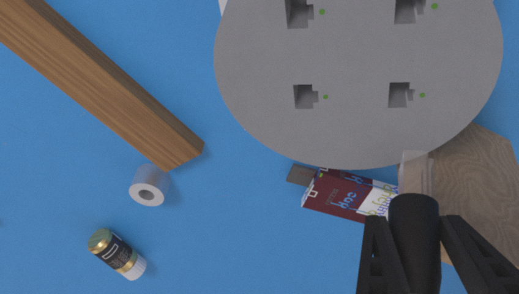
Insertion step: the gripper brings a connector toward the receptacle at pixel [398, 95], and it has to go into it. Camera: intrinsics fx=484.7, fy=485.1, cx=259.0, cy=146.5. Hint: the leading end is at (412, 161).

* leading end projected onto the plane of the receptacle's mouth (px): (400, 64)
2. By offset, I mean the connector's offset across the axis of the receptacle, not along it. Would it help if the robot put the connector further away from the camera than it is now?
Yes
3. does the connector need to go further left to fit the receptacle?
yes
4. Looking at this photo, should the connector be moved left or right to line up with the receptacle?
It should be moved left.
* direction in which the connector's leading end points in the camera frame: [0.18, -0.80, 0.57]
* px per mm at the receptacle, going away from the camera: 2.0
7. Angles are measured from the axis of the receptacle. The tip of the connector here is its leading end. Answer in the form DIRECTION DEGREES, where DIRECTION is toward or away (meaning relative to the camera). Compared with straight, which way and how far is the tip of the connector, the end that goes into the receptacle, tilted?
toward 8
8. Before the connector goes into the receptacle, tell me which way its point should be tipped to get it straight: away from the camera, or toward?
Away
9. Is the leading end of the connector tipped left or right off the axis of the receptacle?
right
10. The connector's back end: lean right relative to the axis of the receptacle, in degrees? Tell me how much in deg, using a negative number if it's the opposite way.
-5
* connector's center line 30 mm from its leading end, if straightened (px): (423, 248)
